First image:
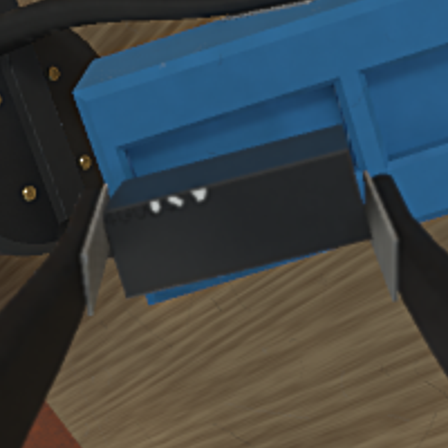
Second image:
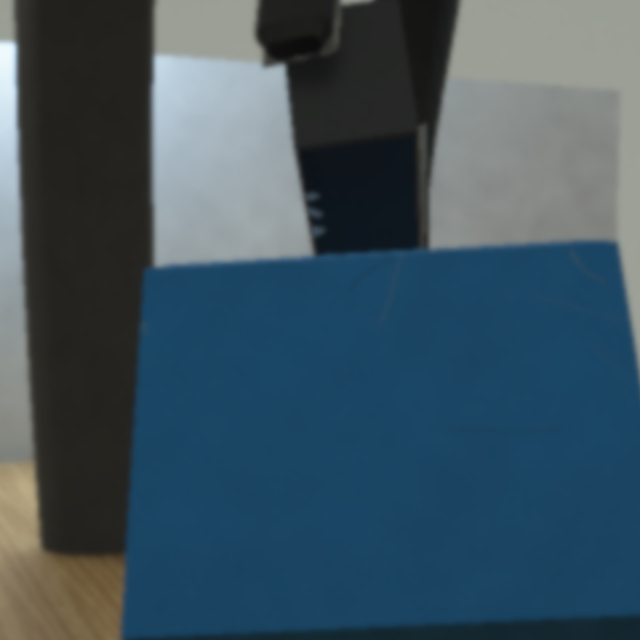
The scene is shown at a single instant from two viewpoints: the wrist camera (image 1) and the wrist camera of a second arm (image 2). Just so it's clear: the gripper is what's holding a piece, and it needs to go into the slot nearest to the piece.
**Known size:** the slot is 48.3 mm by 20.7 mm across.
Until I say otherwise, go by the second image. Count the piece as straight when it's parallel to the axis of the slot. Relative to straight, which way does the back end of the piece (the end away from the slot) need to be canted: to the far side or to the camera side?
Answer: Far side
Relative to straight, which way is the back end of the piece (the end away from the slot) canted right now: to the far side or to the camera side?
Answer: Camera side
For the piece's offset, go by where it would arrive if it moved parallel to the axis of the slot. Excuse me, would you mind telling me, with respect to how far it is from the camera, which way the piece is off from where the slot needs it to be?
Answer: Too near the camera
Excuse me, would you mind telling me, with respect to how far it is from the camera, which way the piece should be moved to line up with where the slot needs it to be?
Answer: Farther from the camera
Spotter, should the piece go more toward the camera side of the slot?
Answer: No
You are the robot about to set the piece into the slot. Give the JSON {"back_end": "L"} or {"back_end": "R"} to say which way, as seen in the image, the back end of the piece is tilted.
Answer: {"back_end": "L"}
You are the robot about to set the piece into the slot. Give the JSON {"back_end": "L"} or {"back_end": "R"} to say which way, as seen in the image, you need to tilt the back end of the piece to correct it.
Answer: {"back_end": "R"}
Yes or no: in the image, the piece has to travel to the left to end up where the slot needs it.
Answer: No
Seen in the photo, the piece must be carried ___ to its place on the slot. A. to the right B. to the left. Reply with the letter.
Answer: A
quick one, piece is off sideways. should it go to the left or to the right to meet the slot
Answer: to the right
